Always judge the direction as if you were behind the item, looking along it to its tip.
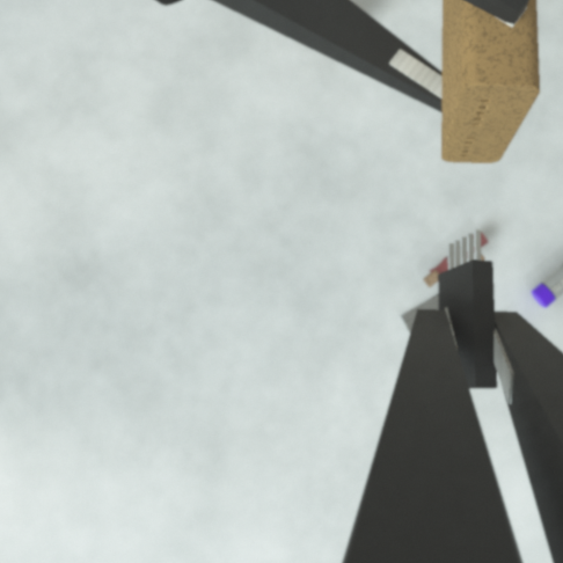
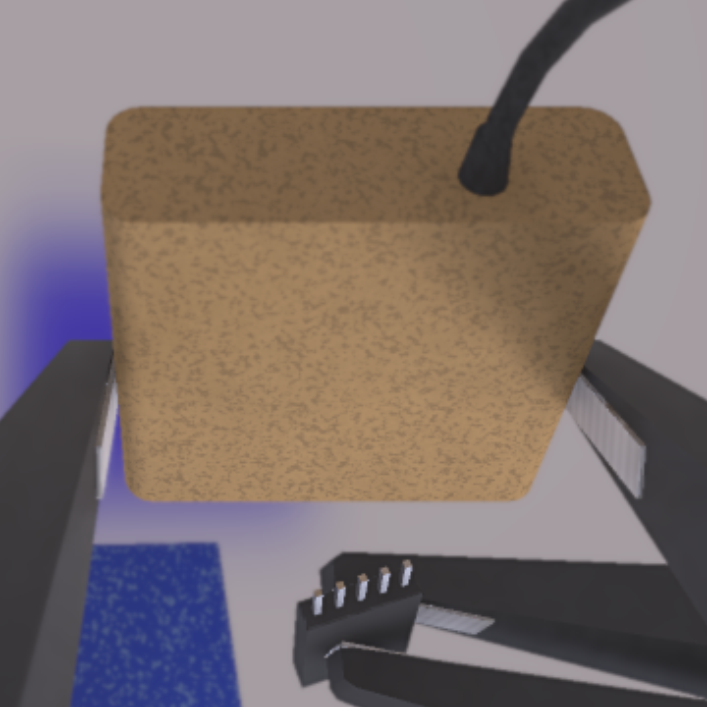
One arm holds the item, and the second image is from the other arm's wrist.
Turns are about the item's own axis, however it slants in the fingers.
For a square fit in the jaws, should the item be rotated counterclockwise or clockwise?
counterclockwise
